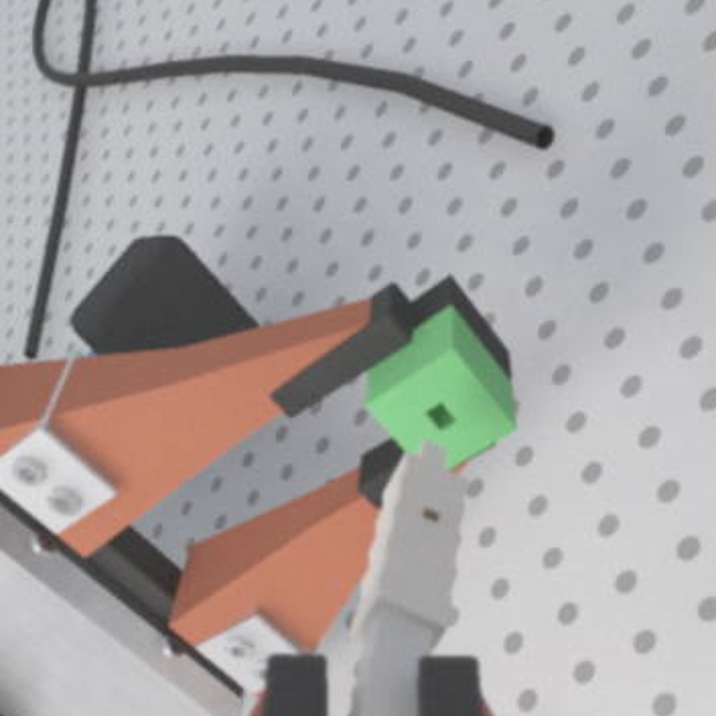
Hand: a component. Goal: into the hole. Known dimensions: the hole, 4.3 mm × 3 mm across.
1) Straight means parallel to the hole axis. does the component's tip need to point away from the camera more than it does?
no

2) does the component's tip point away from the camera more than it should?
yes

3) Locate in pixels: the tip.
[432, 450]

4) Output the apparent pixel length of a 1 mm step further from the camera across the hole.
5.5

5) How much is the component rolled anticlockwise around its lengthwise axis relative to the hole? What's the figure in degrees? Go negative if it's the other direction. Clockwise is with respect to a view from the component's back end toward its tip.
28

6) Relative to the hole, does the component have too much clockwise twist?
No.

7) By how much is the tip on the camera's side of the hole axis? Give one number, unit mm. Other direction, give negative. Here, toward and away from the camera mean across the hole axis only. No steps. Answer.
2.5

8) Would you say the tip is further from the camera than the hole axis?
no

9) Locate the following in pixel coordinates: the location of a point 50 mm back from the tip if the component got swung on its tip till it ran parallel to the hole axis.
[434, 706]

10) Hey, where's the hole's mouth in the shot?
[441, 417]

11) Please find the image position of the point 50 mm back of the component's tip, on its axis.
[395, 654]

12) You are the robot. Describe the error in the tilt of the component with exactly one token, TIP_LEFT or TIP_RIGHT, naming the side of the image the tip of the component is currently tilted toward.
TIP_RIGHT

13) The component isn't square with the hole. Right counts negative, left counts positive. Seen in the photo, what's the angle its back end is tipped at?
5°

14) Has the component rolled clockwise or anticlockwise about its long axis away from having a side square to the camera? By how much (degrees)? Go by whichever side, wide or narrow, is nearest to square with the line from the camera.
clockwise, 17 deg

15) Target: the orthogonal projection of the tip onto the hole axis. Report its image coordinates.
[442, 463]

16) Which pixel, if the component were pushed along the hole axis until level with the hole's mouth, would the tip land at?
[432, 404]
